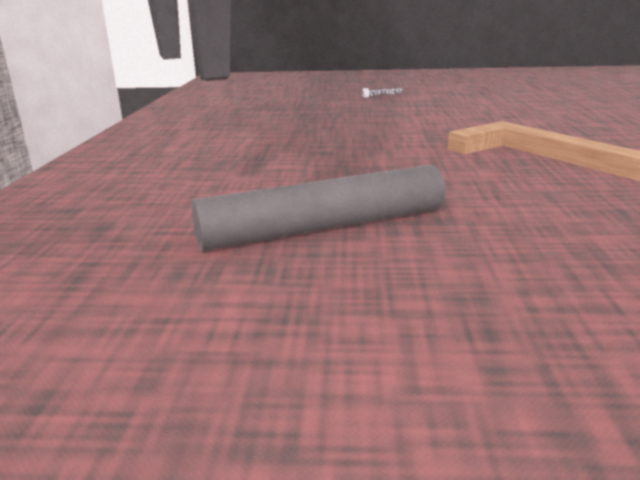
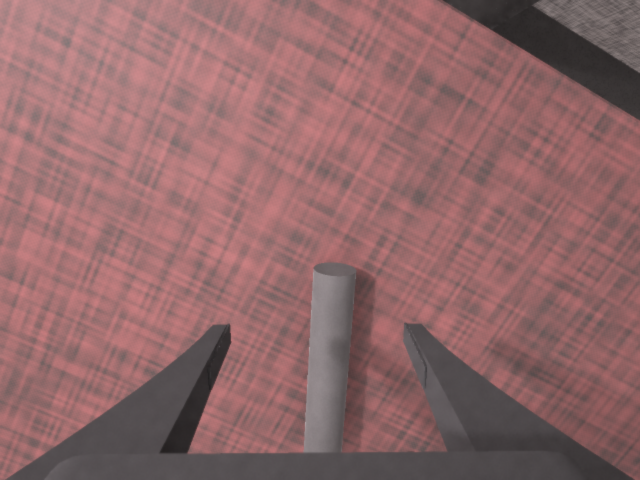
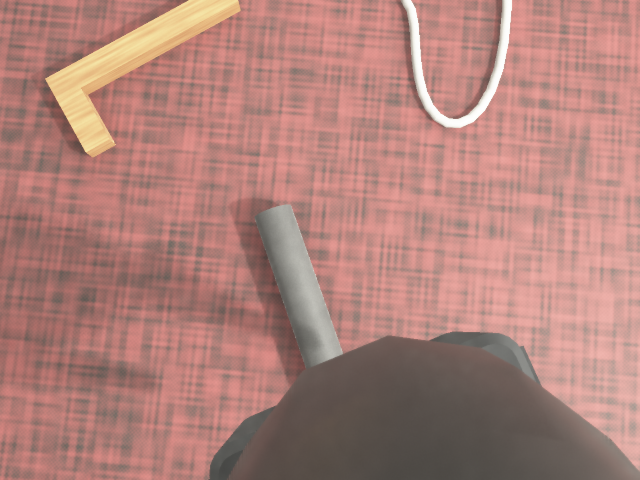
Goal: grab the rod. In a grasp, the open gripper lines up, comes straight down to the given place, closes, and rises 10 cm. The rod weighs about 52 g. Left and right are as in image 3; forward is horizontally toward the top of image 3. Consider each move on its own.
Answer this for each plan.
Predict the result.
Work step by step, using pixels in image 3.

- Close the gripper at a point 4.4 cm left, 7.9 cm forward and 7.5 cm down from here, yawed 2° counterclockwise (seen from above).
Open fingertips: (230, 286) and (331, 240)
Their height above the table: 0.8 cm
Way in: clear.
The fingers overlap it by 1.7 cm from their tips.
Width at the pads: 2.3 cm
Once gripped, the pads press on it head-on.
Weight: about 52 g
Center of mass: (305, 306), 3.1 cm horizontally from the middle of where it's gripped
The pads can hold that.
Answer: It's held firmly, and lifts cleanly.

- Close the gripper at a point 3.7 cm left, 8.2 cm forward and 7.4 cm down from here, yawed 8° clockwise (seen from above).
Open fingertips: (239, 273) and (346, 245)
Their height above the table: 0.9 cm
Way in: clear.
The fingers overlap it by 1.6 cm from their tips.
Width at the pads: 2.3 cm
Once gripped, the pads press on it head-on.
Weight: about 52 g
Center of mass: (305, 306), 3.1 cm horizontally from the middle of where it's gripped
The pads can hold that.
Answer: It's held firmly, and lifts cleanly.

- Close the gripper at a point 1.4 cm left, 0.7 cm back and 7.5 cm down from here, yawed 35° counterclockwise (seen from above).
Open fingertips: (298, 453) and (359, 355)
Their height above the table: 0.8 cm
Way in: clear.
The fingers overlap it by 1.6 cm from their tips.
They meet a corner or a slope.
That's too steep for friction to hold.
Answer: It slips out as the fingers close.

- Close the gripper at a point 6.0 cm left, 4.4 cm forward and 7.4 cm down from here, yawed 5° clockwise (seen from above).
Open fingertips: (201, 338) and (307, 303)
Their height above the table: 0.9 cm
Way in: a finger hits the rod at (309, 309).
Answer: A finger hits the rod on the way in.

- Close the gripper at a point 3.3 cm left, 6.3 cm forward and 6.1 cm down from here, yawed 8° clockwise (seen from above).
Open fingertips: (242, 303) and (353, 273)
Their height above the table: 2.2 cm
Way in: clear.
The fingers overlap it by 0.3 cm from their tips.
They meet a corner or a slope.
That's too steep for friction to hold.
Answer: It slips out of the fingers as they lift.
